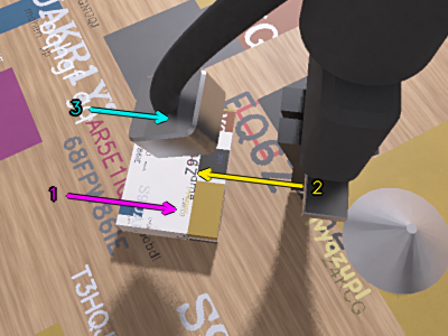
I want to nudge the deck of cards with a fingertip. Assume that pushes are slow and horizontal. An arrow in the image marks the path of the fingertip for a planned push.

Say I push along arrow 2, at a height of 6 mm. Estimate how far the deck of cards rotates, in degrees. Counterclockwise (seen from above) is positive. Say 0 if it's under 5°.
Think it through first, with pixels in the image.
The push goes from [301, 186] to [200, 173].
In the image, it goes mostly left.
The center of mass is at [180, 169].
The push's line passes through the center of mass.
Pushing left, through the center of mass, slides it with almost no turn.
Answer: 0
